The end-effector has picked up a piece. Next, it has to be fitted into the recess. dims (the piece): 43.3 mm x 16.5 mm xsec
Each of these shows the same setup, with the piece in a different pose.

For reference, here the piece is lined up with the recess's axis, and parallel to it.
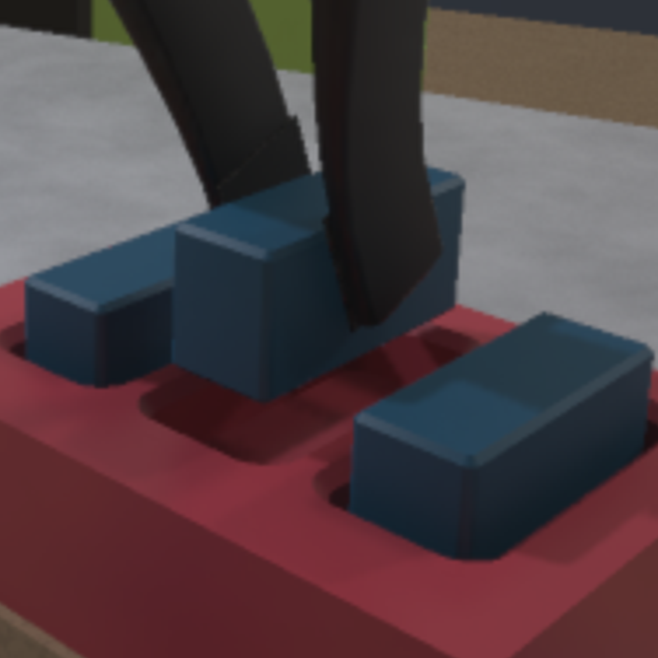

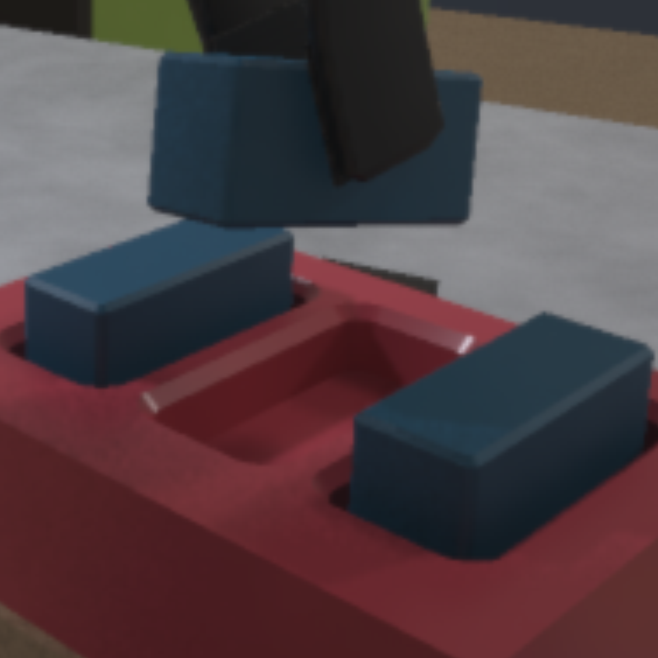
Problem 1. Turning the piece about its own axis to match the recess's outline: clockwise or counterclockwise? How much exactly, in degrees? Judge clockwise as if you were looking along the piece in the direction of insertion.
Counterclockwise, 10°

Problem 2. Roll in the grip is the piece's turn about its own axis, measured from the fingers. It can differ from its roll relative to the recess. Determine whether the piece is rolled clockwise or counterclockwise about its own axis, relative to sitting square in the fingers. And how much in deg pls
0°

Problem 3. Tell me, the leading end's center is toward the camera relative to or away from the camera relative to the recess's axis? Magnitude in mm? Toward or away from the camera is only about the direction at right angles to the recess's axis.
Toward, 3.7 mm

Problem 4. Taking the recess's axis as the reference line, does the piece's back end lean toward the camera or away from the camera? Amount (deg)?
Away, 13°

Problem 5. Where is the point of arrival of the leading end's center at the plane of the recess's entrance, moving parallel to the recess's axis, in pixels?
[303, 385]

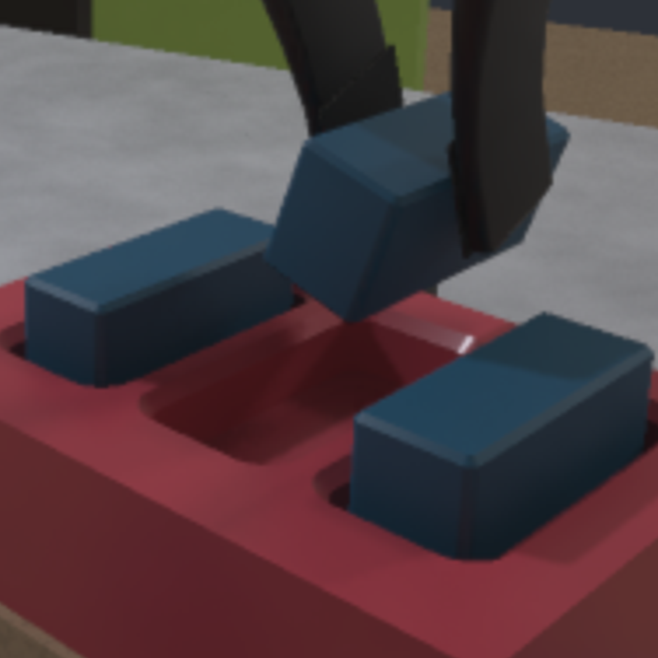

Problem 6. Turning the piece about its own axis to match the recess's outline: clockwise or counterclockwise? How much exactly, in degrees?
0°

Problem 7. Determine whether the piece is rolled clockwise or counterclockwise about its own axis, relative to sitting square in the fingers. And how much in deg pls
0°

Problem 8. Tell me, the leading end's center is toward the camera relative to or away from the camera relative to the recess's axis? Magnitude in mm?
Away, 14.6 mm

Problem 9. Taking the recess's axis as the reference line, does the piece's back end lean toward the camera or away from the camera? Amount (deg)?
Toward, 11°

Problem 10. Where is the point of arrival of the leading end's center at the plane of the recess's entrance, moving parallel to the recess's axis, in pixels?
[391, 337]

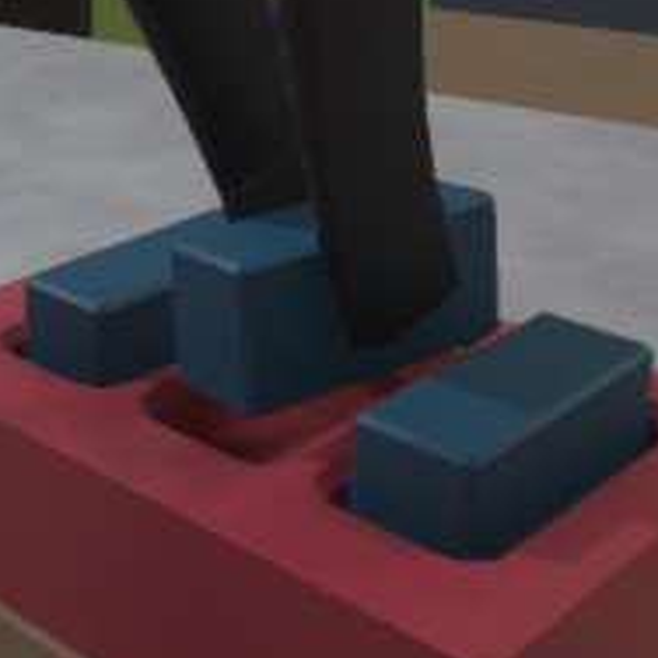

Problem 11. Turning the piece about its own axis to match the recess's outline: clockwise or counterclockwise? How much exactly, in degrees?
Counterclockwise, 13°

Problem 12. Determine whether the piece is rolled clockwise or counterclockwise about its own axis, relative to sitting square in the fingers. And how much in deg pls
0°

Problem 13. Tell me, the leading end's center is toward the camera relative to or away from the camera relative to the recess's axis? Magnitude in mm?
Toward, 2.1 mm

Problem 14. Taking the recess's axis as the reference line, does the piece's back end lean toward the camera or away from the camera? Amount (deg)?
Away, 3°

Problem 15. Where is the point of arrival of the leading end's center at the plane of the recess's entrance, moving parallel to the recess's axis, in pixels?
[341, 383]

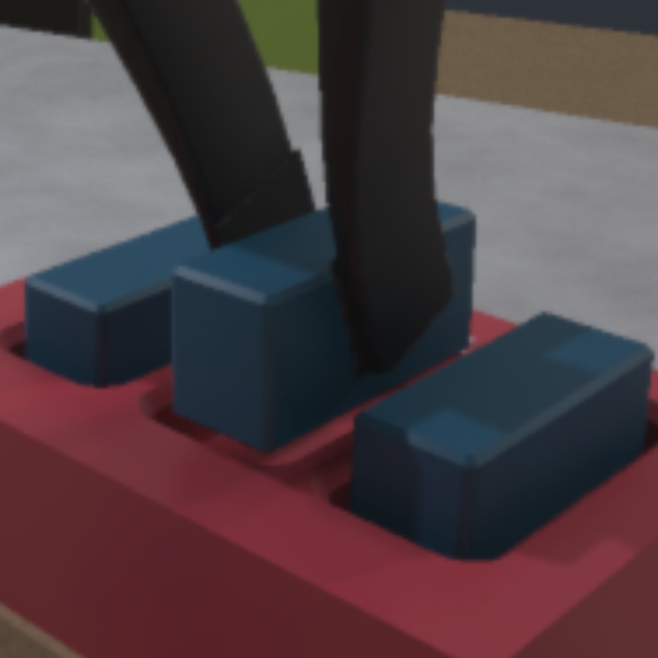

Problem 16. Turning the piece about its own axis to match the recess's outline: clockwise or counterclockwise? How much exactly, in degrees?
Counterclockwise, 1°

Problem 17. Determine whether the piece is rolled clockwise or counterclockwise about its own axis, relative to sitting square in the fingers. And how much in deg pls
Clockwise, 1°

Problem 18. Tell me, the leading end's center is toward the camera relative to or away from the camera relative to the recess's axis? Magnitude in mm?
Toward, 8.7 mm

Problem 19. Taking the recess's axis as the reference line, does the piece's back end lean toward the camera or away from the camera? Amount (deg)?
Away, 1°

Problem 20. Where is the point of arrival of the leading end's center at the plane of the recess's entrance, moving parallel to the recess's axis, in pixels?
[325, 404]

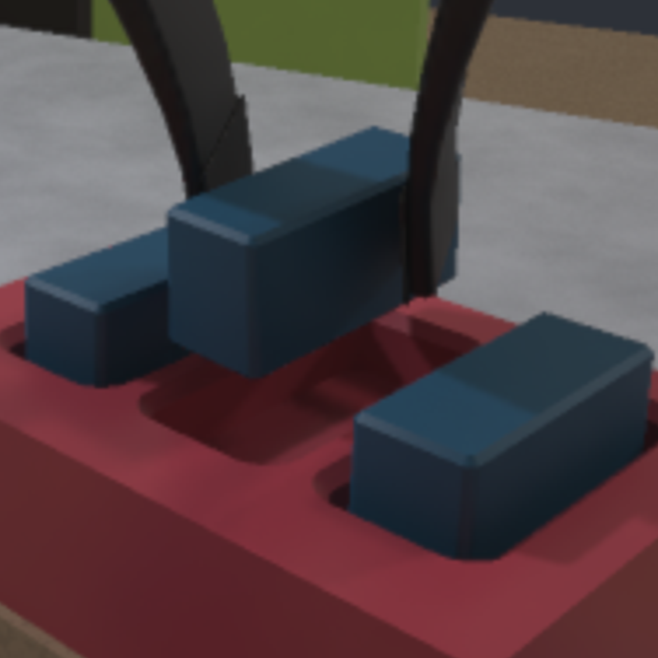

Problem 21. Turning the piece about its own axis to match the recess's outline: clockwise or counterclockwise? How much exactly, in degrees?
Counterclockwise, 4°

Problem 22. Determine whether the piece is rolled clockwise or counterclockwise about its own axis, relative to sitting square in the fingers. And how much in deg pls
Clockwise, 25°

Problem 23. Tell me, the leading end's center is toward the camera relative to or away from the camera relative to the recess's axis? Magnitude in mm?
Away, 7.0 mm

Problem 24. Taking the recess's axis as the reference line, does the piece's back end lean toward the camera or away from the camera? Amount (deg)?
Toward, 3°

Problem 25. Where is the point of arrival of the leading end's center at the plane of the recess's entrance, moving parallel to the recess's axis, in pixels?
[315, 352]

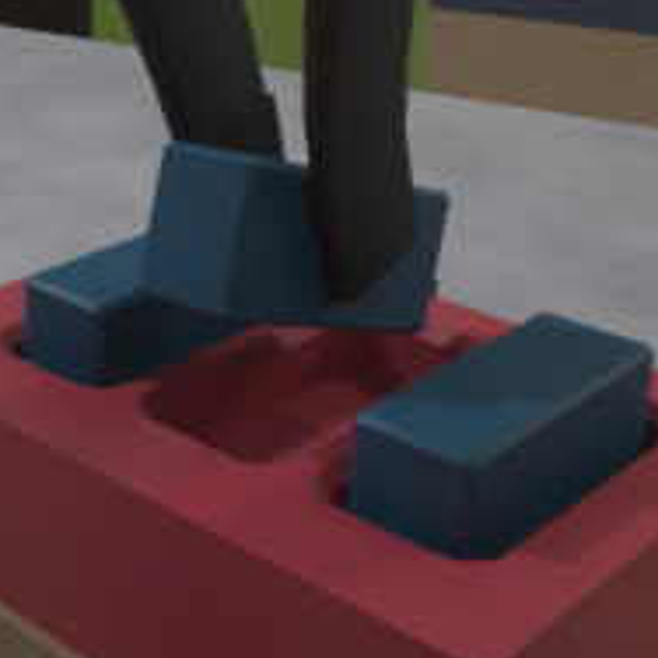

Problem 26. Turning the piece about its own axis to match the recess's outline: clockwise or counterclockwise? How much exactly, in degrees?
Counterclockwise, 3°

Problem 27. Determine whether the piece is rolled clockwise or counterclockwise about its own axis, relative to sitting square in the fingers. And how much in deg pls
Clockwise, 4°

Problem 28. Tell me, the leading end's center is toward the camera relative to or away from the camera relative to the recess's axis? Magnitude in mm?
Toward, 3.1 mm

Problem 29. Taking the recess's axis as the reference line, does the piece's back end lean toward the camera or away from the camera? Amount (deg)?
Away, 17°

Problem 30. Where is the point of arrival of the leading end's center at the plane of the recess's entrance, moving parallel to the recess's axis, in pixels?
[281, 382]

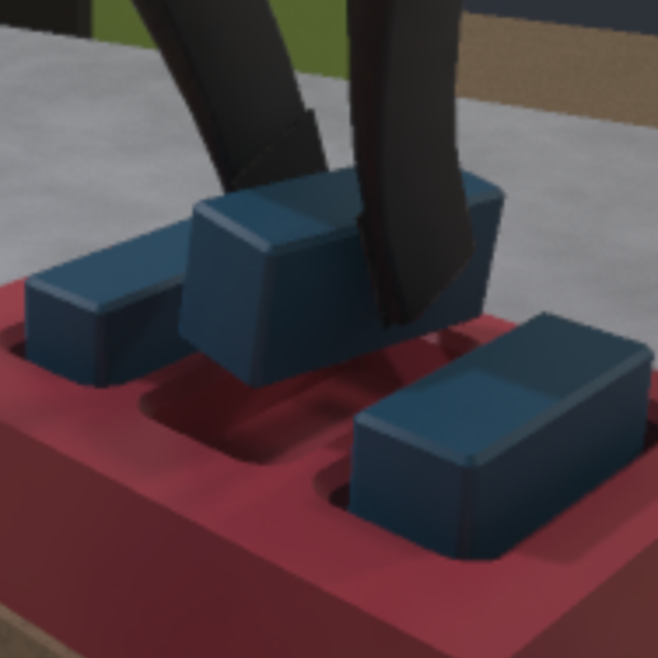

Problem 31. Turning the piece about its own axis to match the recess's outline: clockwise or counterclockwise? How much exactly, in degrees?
Counterclockwise, 9°

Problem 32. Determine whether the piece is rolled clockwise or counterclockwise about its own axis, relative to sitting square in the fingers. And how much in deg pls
Clockwise, 9°

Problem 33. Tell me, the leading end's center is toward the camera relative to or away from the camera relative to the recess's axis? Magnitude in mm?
Away, 2.7 mm

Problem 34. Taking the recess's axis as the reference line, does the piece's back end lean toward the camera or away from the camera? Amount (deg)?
Toward, 4°

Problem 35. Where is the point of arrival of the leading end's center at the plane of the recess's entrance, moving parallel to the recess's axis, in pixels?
[330, 367]
